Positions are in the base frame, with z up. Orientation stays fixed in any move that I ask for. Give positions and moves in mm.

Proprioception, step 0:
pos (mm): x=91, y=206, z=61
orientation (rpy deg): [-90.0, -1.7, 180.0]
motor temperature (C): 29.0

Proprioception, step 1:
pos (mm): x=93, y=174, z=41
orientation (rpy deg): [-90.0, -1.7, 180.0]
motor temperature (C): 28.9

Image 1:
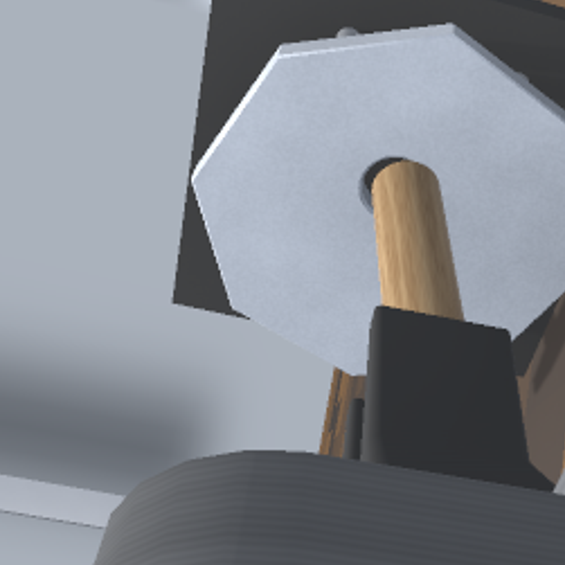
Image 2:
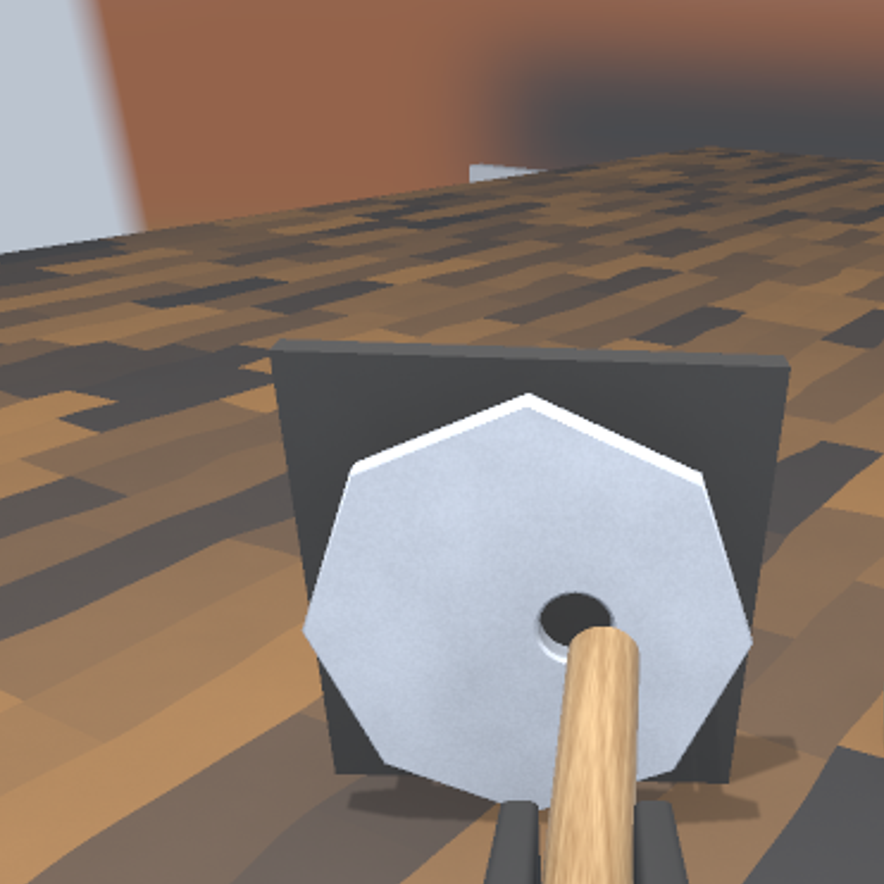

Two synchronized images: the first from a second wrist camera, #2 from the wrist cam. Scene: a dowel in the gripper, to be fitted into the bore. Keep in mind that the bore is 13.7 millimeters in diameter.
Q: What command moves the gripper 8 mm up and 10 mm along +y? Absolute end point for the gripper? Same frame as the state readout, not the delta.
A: x=93, y=184, z=49
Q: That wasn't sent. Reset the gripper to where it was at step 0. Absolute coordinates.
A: x=91, y=206, z=61
